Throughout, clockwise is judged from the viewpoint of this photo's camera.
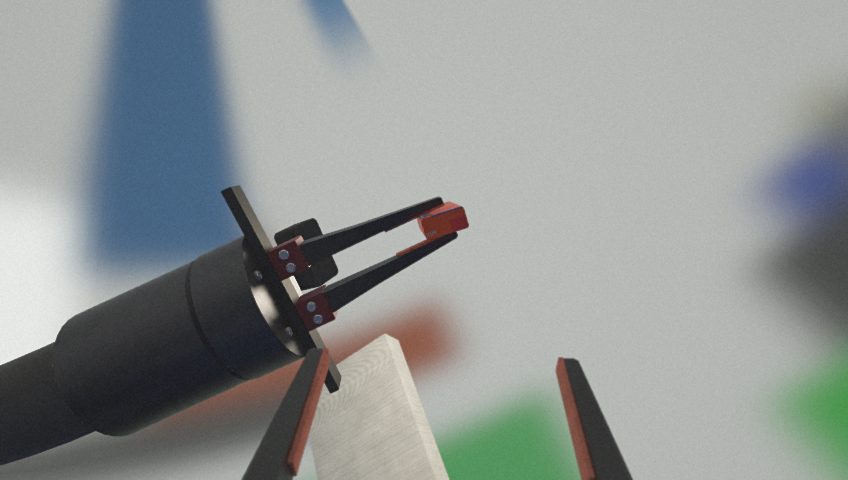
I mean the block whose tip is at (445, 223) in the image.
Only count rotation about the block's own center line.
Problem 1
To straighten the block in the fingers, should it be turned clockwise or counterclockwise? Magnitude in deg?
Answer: 7.4 degrees counterclockwise
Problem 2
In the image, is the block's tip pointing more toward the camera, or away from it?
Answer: Toward
